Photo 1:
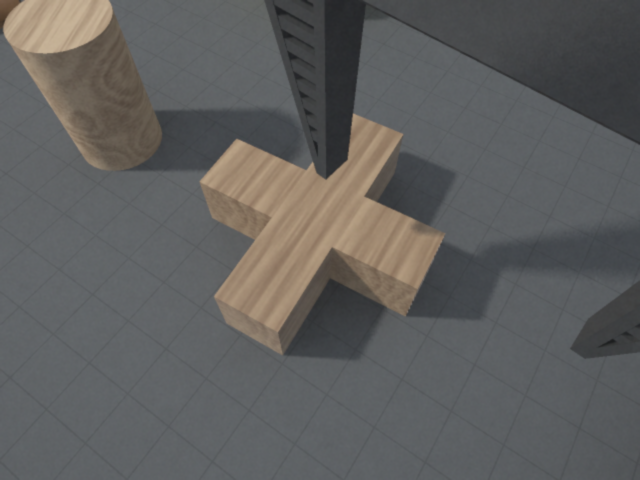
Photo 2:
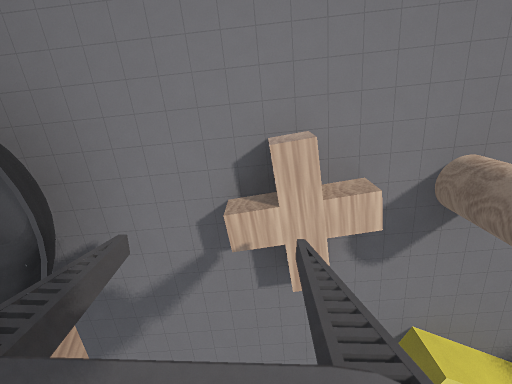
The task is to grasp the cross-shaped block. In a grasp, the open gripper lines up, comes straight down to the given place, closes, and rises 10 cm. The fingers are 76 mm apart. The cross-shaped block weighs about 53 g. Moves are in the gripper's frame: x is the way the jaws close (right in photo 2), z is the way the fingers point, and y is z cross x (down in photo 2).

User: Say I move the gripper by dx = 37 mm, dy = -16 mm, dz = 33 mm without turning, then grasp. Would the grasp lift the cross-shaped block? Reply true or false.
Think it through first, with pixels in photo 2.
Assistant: Open fingertips: (219, 188) and (357, 192)
Their height above the table: 19 mm
Way in: a finger hits the cross-shaped block at (365, 203).
Answer: false

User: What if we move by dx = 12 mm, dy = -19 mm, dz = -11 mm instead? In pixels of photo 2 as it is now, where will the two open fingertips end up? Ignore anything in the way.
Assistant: (139, 218) and (335, 223)
